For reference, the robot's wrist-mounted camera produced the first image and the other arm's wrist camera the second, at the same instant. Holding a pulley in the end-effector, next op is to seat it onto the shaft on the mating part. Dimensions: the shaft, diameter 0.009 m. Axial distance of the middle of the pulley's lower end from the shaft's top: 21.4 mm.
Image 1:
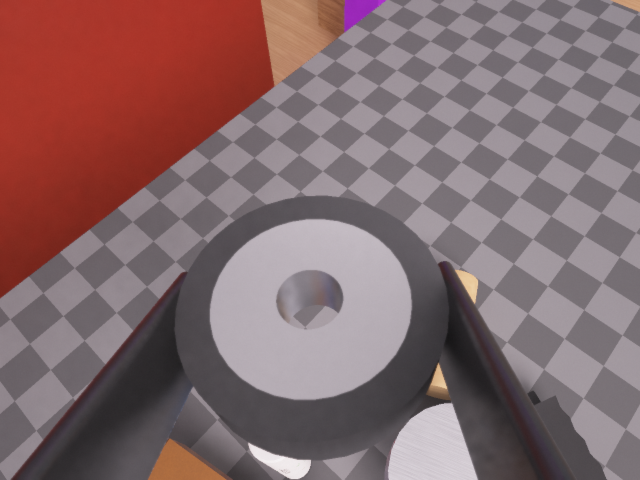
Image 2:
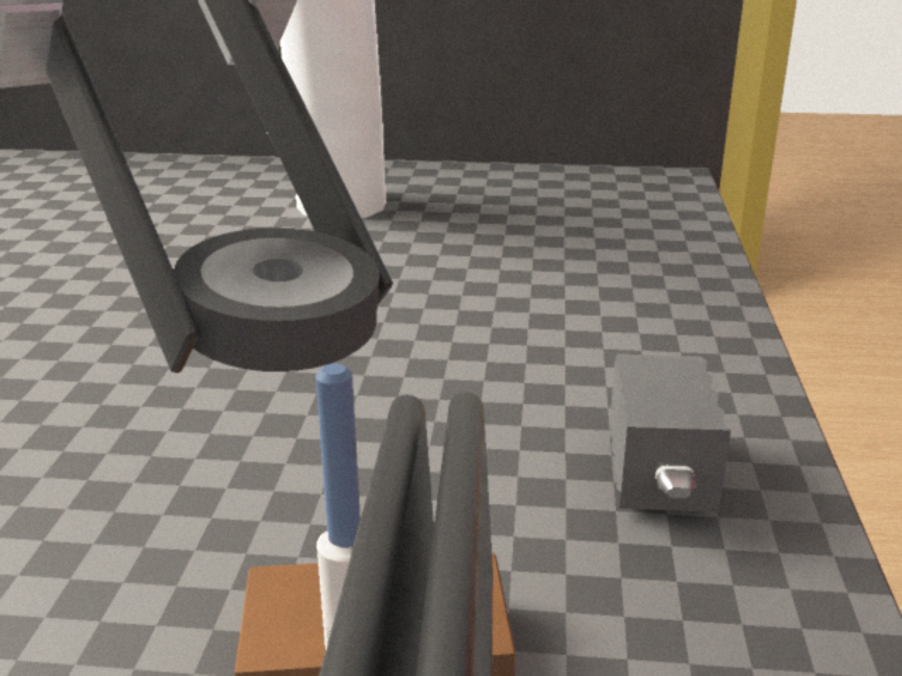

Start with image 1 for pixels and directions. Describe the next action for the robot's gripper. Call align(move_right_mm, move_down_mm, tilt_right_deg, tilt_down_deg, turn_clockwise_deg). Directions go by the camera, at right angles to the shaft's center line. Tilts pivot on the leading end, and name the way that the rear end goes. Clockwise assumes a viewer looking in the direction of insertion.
align(-17.3, 7.9, 2, 6, 0)
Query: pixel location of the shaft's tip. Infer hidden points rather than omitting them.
(239, 402)
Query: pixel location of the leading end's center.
(316, 331)
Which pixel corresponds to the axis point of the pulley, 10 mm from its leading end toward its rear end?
(311, 305)
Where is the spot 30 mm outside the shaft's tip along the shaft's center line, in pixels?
(203, 363)
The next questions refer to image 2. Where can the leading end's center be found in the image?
(278, 320)
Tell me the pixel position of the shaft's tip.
(333, 368)
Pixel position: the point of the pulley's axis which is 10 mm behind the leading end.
(278, 280)
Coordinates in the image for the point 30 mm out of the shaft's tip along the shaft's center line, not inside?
(326, 254)
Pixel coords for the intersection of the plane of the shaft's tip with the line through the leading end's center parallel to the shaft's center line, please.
(285, 404)
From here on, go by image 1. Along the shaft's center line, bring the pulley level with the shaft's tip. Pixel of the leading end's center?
(320, 363)
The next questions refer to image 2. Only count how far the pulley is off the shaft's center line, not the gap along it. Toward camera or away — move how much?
14.9 mm away from the camera.
